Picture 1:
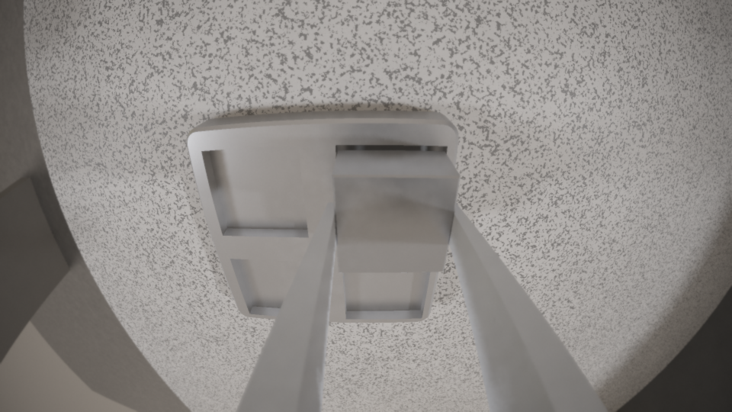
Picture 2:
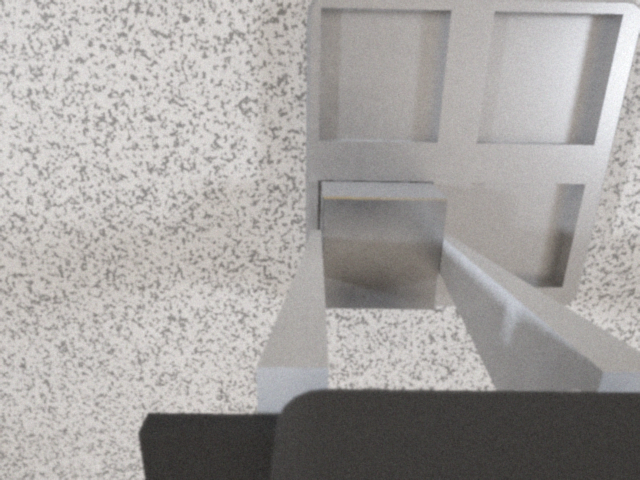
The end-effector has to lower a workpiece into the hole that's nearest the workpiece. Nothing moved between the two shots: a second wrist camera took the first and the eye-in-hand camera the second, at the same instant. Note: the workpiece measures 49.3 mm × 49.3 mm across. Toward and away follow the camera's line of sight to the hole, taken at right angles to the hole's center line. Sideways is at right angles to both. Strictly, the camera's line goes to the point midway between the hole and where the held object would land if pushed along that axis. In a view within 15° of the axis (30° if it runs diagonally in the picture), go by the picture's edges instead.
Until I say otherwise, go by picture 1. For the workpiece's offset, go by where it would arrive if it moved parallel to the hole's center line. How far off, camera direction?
0.9 mm too far from the camera.
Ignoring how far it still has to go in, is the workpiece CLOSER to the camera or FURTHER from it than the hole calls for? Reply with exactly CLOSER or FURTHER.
FURTHER
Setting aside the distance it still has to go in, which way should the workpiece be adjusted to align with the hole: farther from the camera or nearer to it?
Nearer
